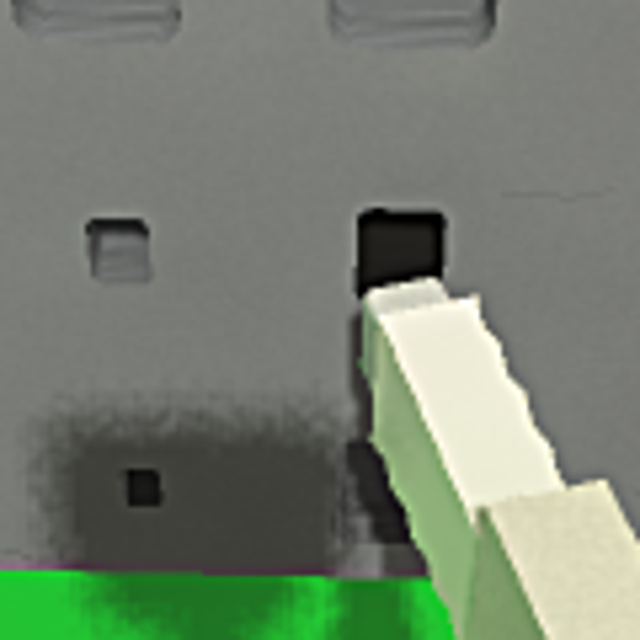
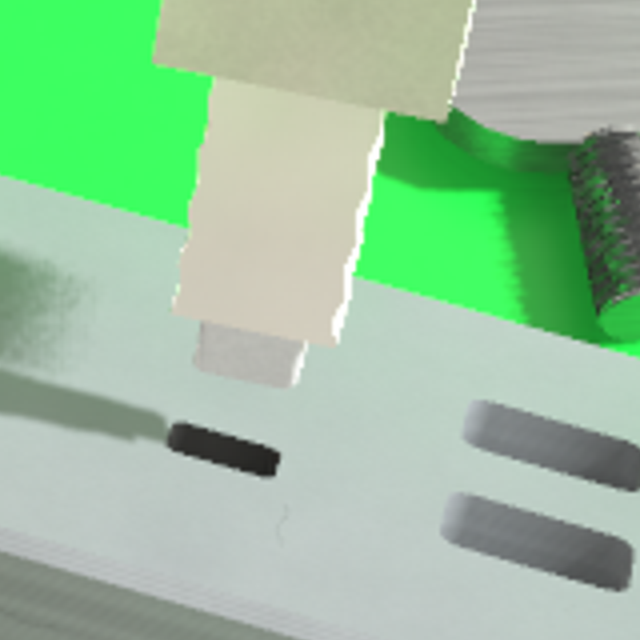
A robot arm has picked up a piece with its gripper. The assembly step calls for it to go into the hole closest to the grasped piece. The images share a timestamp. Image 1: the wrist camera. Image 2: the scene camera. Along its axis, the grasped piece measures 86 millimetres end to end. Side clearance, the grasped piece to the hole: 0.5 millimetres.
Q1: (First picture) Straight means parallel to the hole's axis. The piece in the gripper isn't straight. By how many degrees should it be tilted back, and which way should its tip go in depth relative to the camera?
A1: 6°, tip away from the camera
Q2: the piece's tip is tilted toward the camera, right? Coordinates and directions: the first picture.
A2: yes
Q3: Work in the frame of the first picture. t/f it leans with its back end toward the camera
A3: false
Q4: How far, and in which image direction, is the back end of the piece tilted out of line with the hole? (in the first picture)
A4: 18° to the right
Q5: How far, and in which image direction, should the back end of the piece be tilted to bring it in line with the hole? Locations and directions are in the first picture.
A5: 18° to the left
